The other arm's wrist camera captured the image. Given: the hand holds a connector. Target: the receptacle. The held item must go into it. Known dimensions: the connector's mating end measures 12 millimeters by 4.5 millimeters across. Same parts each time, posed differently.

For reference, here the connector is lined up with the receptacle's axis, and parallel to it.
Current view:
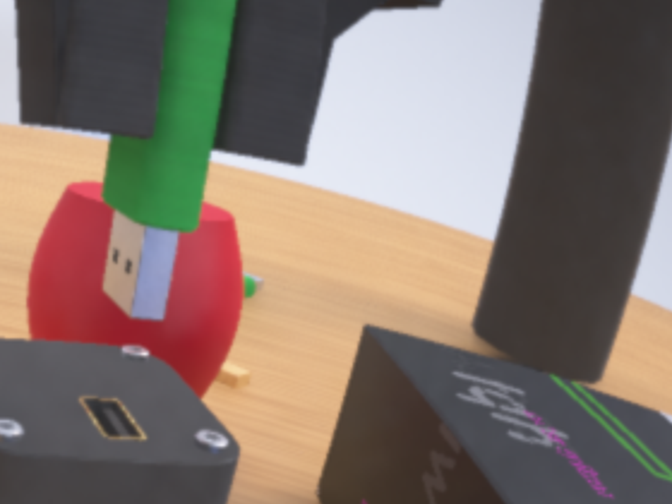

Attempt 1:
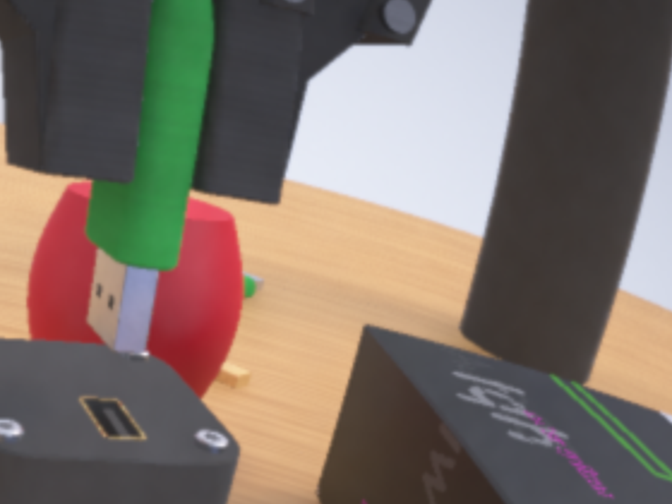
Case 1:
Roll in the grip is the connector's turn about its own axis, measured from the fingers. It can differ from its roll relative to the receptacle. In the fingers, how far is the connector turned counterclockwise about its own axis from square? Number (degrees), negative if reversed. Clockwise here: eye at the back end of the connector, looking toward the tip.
0
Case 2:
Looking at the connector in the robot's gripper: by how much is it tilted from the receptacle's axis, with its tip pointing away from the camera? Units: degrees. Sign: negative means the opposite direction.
0
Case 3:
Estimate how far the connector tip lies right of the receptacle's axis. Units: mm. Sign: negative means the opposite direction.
-1
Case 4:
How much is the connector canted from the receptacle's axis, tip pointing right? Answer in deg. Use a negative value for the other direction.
0
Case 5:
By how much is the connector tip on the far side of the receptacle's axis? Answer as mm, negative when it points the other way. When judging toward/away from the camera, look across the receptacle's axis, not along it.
3
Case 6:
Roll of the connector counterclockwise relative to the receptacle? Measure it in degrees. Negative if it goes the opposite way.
0

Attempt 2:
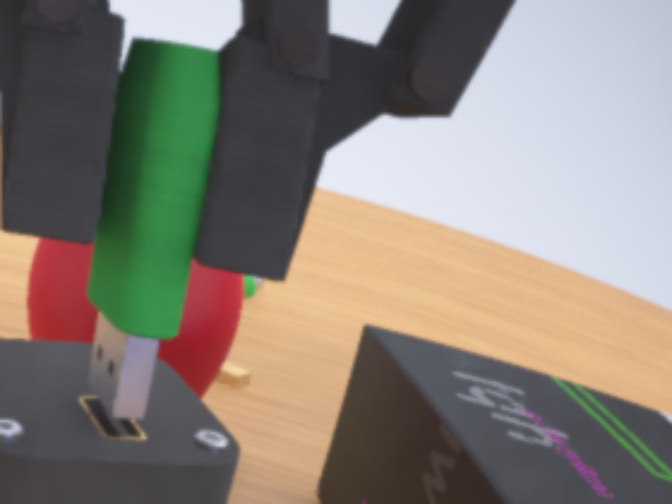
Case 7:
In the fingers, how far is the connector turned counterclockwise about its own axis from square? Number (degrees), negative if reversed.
18
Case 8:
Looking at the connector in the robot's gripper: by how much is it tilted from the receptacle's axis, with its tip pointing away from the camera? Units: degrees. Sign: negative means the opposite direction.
0
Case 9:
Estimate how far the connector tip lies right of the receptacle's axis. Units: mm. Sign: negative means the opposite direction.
0
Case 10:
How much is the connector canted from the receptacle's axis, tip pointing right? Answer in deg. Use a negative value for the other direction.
0
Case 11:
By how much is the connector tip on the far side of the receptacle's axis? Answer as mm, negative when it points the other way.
0
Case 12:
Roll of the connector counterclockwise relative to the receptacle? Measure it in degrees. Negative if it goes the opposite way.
0

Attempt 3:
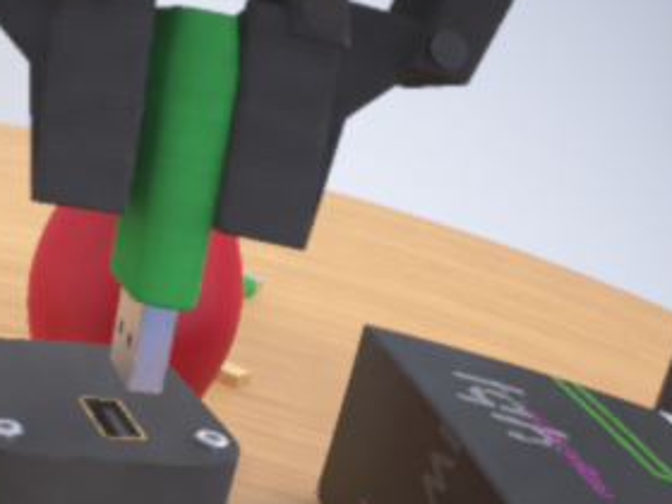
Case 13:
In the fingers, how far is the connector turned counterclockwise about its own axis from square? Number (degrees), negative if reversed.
10
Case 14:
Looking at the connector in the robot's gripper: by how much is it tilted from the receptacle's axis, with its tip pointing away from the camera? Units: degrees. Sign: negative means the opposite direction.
0
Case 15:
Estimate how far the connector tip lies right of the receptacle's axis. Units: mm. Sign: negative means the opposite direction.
2
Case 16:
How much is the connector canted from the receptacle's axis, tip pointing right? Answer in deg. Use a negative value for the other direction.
0
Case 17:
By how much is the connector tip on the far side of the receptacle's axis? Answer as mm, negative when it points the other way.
-1
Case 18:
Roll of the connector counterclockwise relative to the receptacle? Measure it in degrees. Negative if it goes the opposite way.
-6

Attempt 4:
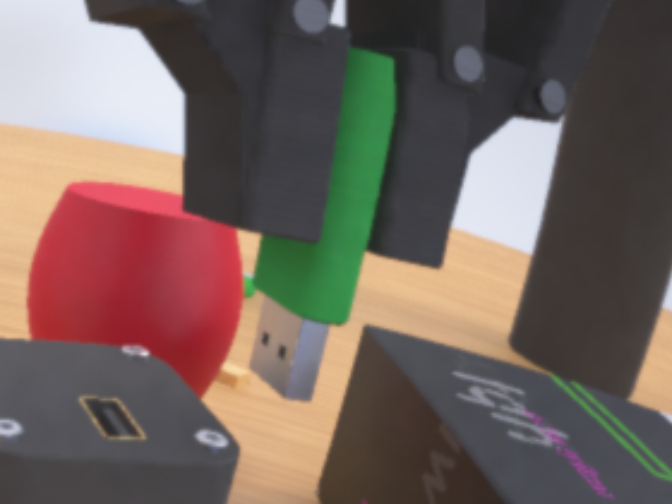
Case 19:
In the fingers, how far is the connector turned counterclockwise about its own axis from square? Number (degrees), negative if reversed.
0
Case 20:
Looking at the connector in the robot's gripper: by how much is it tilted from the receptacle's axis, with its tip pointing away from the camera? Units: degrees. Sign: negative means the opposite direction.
-1
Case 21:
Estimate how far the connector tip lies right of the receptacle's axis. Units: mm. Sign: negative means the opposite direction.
21
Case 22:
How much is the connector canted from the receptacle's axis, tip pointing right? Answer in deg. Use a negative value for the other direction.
1
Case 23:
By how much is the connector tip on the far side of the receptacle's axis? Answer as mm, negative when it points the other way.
11
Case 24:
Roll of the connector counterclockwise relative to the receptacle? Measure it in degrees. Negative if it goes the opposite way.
0

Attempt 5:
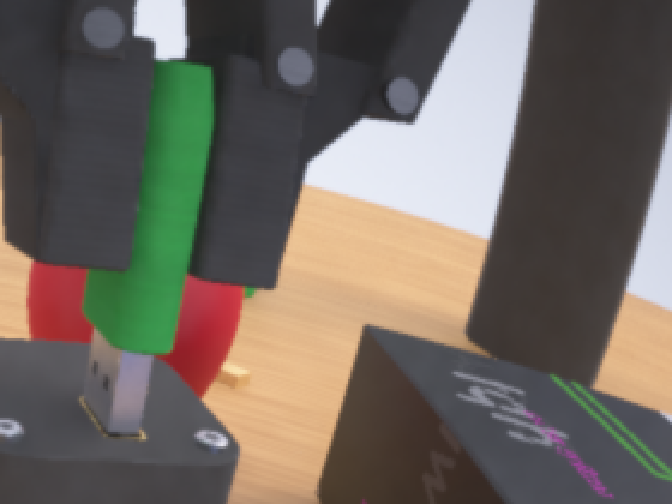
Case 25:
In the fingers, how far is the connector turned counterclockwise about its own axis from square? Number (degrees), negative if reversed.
0
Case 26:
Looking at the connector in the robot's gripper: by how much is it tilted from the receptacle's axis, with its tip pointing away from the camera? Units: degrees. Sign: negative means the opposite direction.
0
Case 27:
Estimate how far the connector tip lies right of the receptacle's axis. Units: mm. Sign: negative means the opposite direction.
0
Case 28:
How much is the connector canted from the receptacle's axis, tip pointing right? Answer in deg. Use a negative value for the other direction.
0
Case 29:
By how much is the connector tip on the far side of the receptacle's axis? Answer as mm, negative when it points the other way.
0
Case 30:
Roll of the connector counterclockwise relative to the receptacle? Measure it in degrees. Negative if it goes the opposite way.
0

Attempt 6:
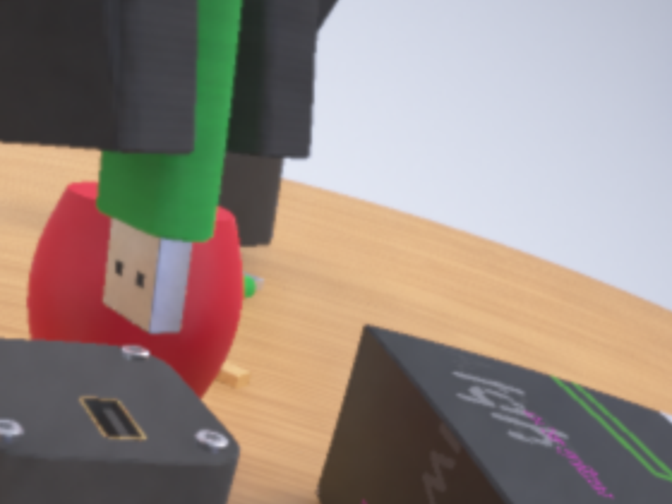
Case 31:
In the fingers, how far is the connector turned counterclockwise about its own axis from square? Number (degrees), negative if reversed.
-18
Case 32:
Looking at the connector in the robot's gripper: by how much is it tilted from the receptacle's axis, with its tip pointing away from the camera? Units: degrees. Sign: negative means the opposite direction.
1
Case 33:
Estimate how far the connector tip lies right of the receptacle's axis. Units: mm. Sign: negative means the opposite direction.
1
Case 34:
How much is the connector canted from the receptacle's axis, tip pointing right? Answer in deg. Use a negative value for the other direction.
3
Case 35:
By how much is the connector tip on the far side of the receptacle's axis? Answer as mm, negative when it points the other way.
-4
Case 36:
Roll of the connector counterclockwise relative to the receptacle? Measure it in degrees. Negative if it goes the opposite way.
11

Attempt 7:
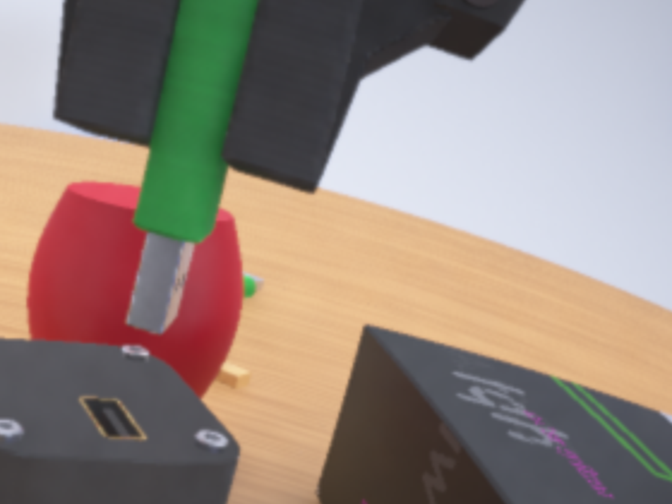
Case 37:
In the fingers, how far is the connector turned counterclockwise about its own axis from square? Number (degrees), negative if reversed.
0
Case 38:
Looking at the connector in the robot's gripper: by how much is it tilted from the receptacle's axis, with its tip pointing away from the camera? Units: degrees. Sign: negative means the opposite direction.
-2
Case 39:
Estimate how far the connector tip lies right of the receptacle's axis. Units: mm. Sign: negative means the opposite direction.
3
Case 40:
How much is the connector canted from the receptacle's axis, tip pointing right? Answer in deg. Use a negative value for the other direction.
-3
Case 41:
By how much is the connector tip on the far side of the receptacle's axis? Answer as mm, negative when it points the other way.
-3
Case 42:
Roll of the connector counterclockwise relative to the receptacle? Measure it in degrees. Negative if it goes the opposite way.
-30
